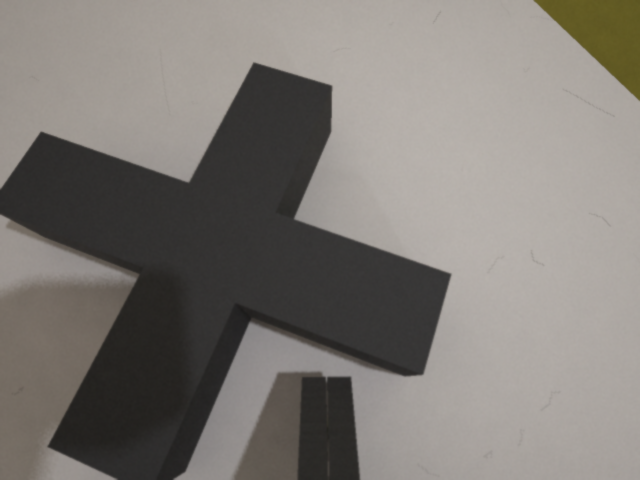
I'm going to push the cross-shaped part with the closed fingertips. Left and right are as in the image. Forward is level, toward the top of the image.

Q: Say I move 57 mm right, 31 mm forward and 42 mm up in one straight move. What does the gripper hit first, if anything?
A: The cross-shaped part
